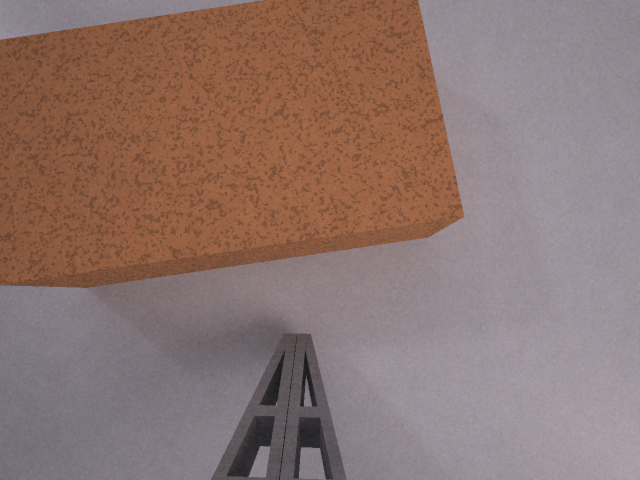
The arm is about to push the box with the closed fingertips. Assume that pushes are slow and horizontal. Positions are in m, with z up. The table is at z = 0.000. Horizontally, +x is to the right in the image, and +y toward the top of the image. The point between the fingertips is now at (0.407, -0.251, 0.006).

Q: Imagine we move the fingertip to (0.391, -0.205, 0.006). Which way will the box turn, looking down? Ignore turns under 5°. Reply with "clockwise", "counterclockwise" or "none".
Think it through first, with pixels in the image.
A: The push goes from (297, 345) to (253, 209).
In the image, it goes mostly up.
The center of mass is at (233, 148). Projected to the push's height, it's at (242, 161).
The push's line passes through the center of mass.
Pushing up, through the center of mass, slides it with almost no turn.
Answer: none
